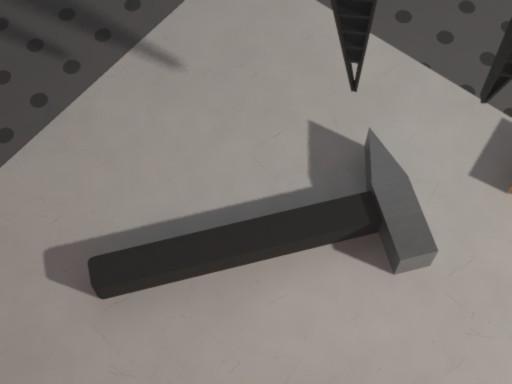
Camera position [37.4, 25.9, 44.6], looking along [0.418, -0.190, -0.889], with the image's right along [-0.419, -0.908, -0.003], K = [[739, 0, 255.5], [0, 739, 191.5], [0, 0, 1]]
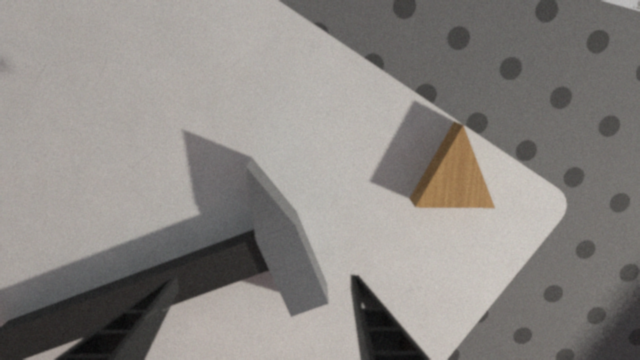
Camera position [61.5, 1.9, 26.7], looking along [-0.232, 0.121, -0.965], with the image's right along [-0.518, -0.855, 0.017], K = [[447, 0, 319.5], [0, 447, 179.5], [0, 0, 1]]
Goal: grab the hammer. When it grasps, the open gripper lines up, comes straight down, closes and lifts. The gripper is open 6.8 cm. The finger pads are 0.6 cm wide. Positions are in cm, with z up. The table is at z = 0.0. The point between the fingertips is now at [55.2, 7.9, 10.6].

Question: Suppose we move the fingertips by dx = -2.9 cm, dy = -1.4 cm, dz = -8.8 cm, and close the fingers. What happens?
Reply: A finger hits the hammer on the way in.
